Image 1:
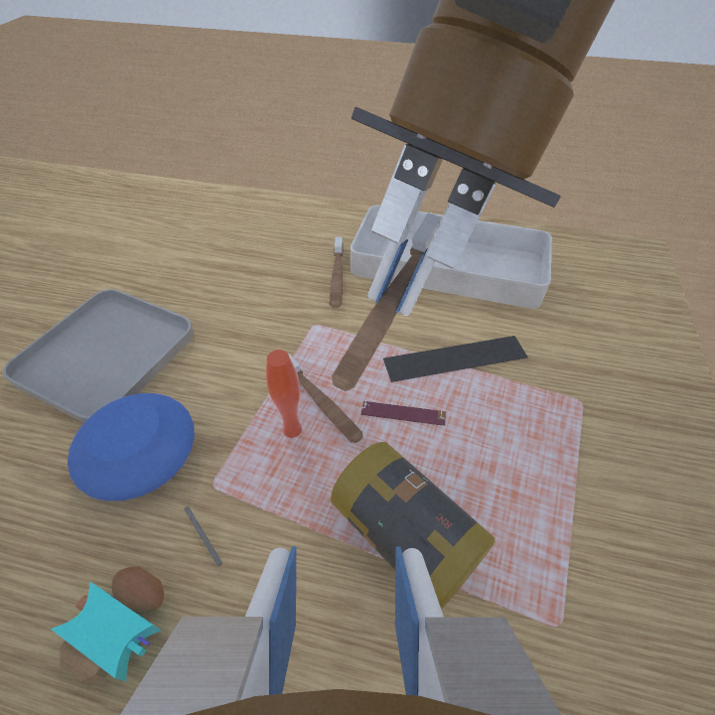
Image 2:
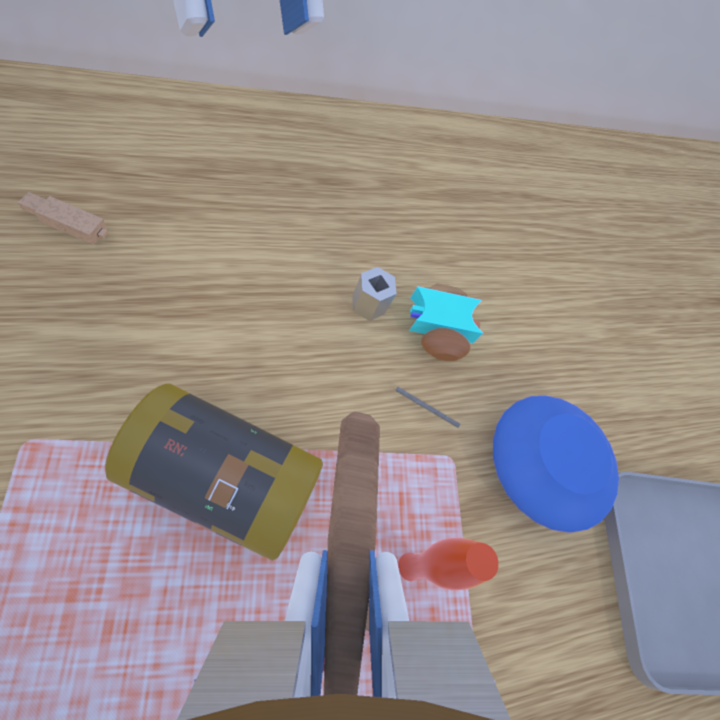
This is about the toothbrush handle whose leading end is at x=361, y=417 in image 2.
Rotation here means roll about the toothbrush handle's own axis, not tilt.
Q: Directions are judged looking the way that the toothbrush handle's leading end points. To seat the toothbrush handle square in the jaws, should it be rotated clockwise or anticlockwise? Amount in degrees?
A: 15° anticlockwise
